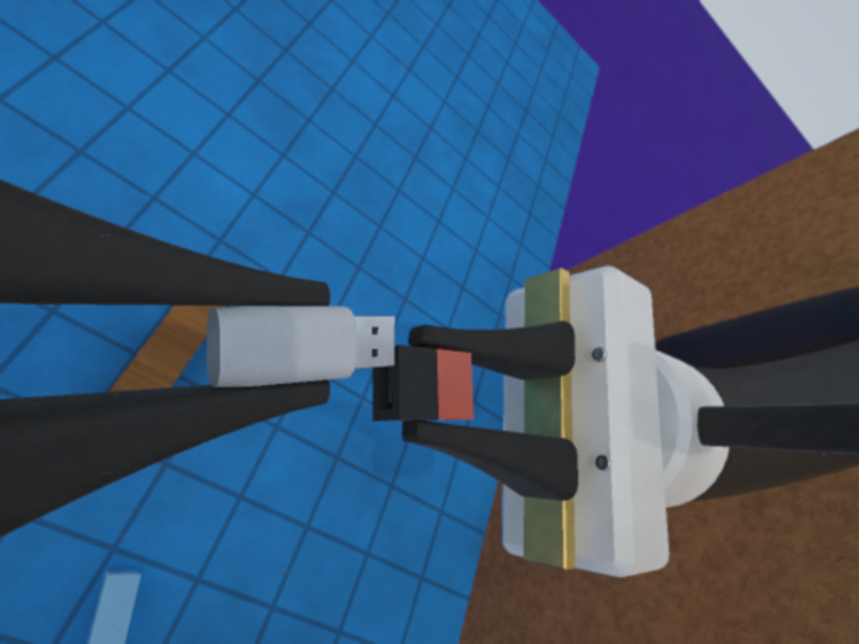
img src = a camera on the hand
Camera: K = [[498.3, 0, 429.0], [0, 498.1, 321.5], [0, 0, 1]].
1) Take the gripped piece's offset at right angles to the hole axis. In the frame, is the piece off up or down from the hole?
up

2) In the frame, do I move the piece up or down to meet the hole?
down

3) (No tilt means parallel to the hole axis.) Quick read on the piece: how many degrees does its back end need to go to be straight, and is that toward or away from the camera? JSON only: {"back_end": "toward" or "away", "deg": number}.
{"back_end": "toward", "deg": 4.9}

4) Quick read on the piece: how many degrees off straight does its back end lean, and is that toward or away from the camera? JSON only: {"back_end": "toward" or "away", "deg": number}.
{"back_end": "away", "deg": 4.9}

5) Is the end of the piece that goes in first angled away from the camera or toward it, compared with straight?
toward

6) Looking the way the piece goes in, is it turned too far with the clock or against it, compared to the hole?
With it

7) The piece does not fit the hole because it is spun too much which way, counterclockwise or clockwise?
clockwise

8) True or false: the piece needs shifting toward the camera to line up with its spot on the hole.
False

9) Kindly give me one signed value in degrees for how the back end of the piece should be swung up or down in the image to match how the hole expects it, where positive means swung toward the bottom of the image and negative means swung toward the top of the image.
-7.4°

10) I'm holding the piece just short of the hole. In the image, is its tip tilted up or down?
Up

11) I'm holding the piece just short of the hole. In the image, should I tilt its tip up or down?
Down
